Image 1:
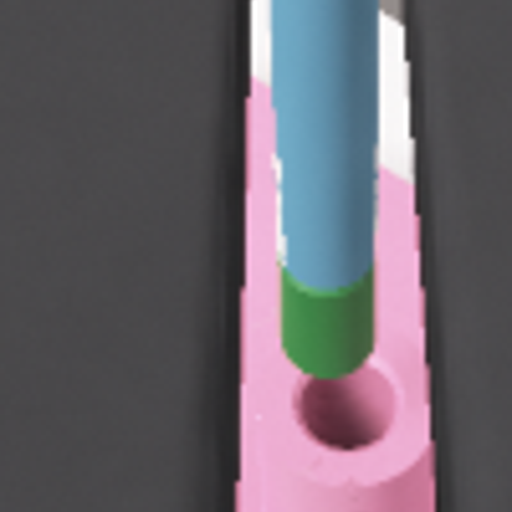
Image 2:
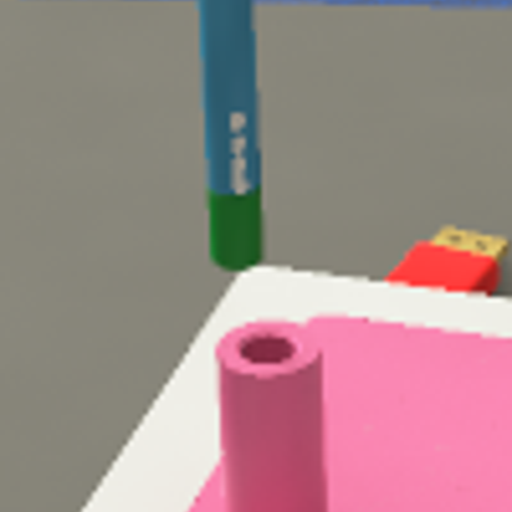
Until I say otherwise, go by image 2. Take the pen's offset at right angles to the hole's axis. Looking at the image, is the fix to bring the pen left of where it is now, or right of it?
The fix is to bring it right.
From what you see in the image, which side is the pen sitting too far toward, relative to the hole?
The left
